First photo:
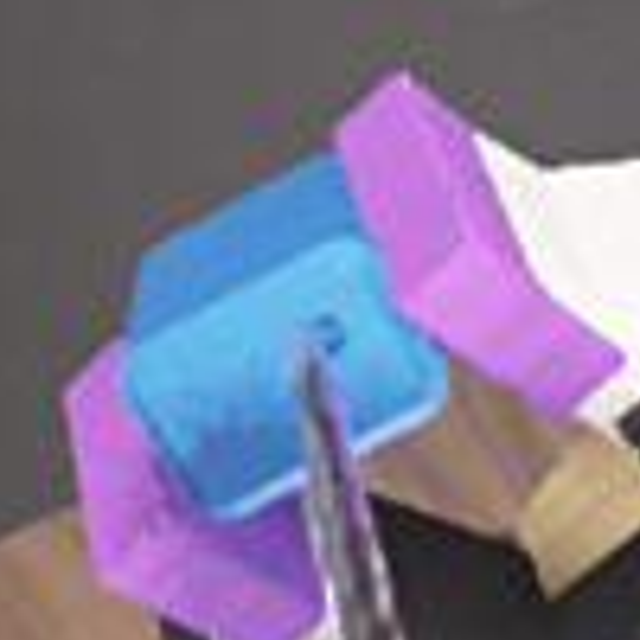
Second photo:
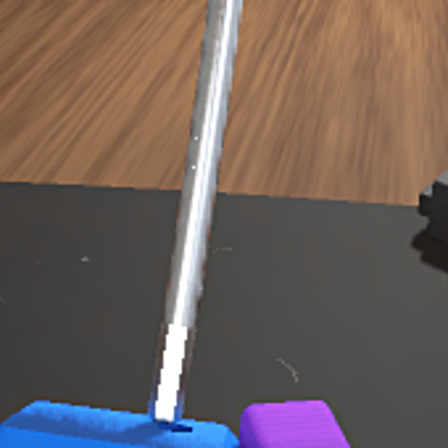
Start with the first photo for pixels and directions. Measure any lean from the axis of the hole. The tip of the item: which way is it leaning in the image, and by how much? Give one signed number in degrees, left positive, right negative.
4.2°
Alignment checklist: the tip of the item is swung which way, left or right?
left
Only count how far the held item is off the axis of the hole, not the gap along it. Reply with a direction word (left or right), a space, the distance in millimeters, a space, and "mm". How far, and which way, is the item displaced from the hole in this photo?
left 2 mm
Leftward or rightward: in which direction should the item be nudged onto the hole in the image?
Rightward
